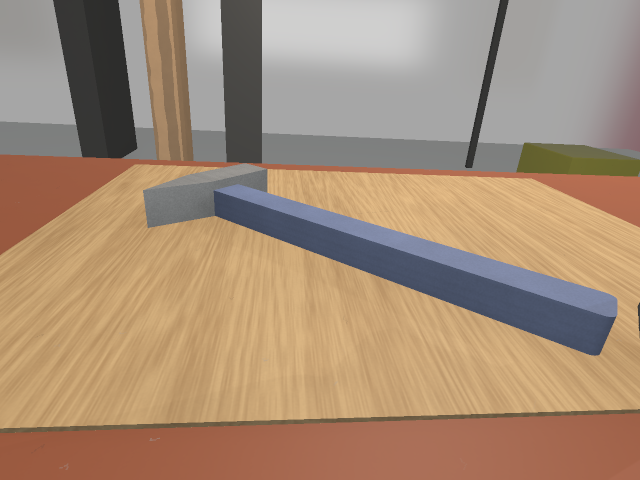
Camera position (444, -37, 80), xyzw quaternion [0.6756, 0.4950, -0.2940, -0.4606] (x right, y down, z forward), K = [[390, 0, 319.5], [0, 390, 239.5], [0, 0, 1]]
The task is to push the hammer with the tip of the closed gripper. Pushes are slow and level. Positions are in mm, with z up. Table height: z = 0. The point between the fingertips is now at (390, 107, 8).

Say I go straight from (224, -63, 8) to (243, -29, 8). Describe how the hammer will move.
It slides, and turns counterclockwise by about 30° (seen from above).
